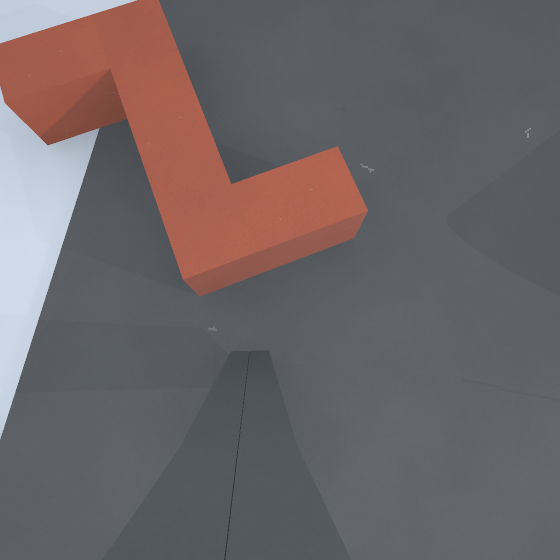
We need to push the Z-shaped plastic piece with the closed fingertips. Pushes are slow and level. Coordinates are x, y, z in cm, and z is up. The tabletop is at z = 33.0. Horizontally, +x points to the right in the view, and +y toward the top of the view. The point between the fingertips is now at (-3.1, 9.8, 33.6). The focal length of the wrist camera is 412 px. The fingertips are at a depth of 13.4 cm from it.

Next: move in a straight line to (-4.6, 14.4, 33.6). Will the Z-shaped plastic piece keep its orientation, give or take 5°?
Yes.

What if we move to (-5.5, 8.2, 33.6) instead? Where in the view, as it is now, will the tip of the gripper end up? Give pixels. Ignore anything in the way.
(174, 422)

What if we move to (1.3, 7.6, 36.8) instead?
(426, 461)

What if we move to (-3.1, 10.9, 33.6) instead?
(251, 334)
